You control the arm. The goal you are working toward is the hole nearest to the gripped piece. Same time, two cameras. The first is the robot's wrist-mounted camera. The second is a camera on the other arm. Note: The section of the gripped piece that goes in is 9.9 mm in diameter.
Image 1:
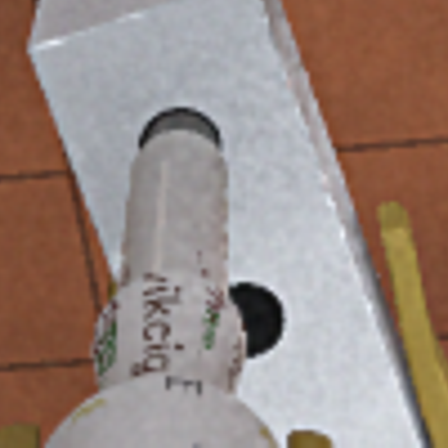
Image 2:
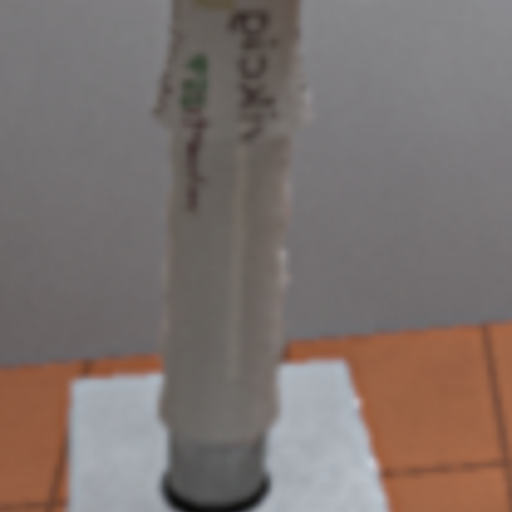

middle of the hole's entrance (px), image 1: [180, 147]
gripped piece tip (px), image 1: [180, 148]
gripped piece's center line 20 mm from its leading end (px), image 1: [175, 249]
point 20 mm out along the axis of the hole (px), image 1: [174, 262]
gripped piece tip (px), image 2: [216, 477]
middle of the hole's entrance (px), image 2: [215, 483]
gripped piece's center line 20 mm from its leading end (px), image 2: [225, 271]
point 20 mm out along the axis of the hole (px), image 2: [219, 286]
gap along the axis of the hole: 1 mm
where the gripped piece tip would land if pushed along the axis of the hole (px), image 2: [216, 482]
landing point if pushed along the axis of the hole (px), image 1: [180, 145]

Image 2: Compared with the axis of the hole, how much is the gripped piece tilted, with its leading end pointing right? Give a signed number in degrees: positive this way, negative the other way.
-1

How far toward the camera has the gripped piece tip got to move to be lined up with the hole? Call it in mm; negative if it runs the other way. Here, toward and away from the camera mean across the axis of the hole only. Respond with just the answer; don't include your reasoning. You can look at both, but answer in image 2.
0

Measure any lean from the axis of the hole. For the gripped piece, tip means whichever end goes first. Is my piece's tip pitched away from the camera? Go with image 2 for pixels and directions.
No.

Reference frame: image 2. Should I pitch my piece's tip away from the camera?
Yes.
